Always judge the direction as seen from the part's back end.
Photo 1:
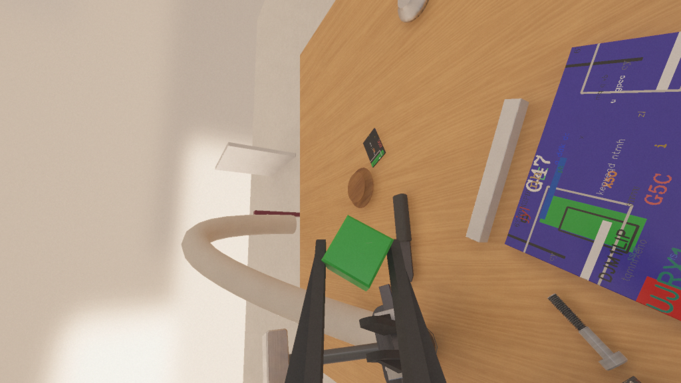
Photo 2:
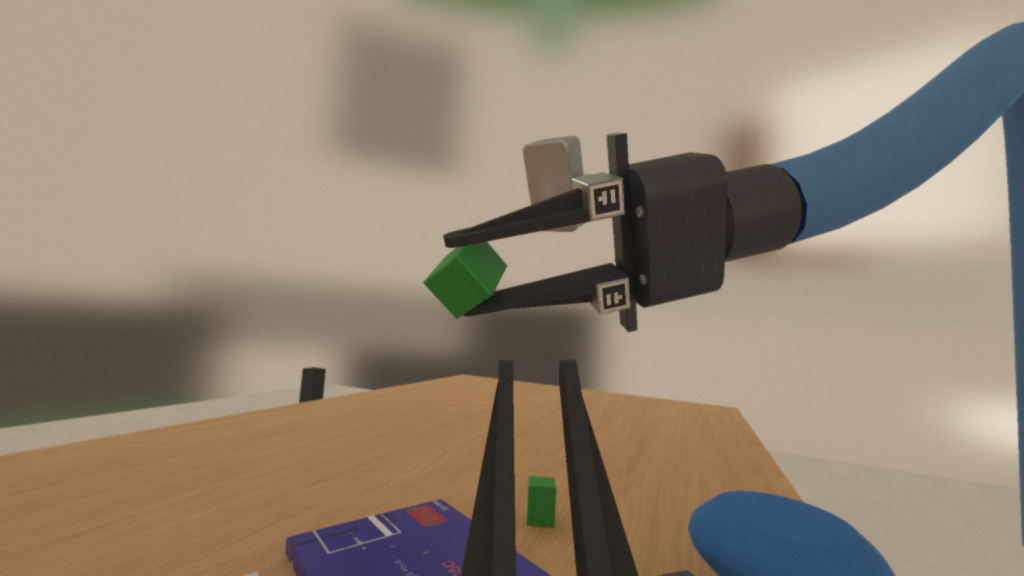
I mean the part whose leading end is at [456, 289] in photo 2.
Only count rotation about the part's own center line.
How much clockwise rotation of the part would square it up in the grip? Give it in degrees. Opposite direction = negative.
-30.2

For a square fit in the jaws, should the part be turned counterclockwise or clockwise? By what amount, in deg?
Counterclockwise, 30.2°
